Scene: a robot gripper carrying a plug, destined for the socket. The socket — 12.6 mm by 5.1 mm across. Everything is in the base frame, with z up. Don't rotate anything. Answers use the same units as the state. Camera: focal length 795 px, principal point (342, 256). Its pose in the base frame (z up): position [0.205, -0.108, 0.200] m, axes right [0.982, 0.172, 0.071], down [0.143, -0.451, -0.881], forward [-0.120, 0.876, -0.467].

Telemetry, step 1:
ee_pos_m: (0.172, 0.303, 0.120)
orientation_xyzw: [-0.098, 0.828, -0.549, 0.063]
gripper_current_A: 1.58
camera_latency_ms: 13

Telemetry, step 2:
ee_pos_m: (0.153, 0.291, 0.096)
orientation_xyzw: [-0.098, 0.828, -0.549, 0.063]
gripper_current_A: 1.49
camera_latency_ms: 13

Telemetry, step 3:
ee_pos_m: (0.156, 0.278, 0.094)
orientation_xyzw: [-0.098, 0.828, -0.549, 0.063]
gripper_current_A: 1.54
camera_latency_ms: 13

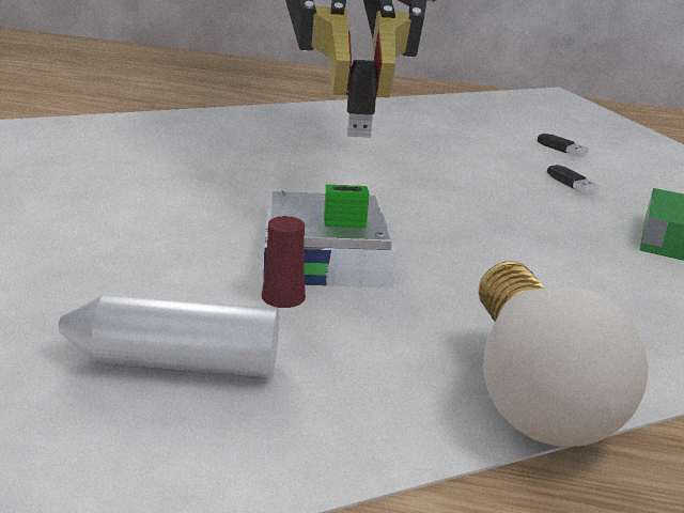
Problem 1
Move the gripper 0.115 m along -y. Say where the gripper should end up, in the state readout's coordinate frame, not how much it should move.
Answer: (0.156, 0.163, 0.094)

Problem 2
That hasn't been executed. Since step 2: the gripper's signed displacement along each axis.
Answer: (0.003, -0.013, -0.002)
